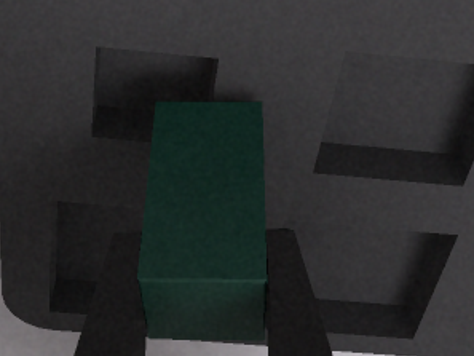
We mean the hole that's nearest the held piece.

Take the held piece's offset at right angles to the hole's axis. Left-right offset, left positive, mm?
-9 mm
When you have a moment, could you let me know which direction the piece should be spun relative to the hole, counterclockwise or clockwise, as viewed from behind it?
Clockwise
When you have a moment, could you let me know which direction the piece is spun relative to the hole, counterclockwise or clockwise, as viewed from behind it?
Counterclockwise
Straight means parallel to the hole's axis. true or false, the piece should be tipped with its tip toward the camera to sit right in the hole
false
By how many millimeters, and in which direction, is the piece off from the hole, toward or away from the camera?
5 mm away from the camera
